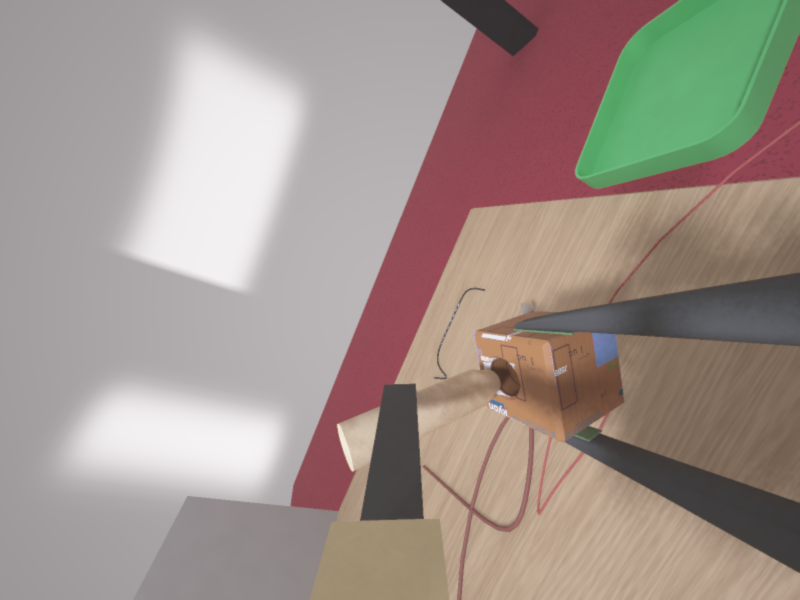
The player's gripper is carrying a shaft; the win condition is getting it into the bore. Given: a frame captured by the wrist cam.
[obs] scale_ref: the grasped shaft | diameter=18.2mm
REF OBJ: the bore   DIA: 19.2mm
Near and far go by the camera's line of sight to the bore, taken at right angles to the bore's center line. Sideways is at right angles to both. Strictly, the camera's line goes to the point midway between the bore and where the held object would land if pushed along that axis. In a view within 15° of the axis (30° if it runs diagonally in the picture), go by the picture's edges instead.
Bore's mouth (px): (502, 378)
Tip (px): (493, 380)
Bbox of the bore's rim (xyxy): [488, 358, 518, 397]
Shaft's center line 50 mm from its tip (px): (404, 420)
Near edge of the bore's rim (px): (514, 372)
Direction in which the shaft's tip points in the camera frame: [0.88, -0.24, 0.42]
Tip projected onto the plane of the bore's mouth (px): (493, 379)
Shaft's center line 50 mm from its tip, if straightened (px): (404, 420)
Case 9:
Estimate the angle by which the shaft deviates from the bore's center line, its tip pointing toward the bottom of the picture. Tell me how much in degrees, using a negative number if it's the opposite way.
0
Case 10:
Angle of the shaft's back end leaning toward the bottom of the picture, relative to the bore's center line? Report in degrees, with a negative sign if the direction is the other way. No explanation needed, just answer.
0
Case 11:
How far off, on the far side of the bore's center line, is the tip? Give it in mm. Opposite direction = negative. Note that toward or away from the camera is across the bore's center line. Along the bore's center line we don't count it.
7
